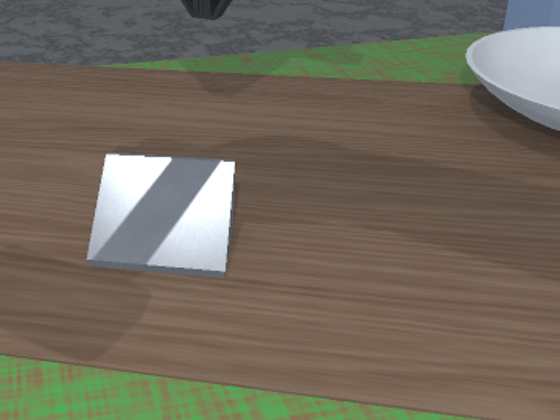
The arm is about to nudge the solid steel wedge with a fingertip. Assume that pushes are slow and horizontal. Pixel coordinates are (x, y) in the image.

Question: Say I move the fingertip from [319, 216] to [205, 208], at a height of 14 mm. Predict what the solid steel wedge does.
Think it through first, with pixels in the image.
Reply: In the image, it goes mostly left.
The center of mass is at [165, 213]. Projected to the push's height, it's at [164, 204].
The push's line passes through the center of mass.
Pushing left, through the center of mass, slides it with almost no turn.
Answer: It slides along with almost no turn.
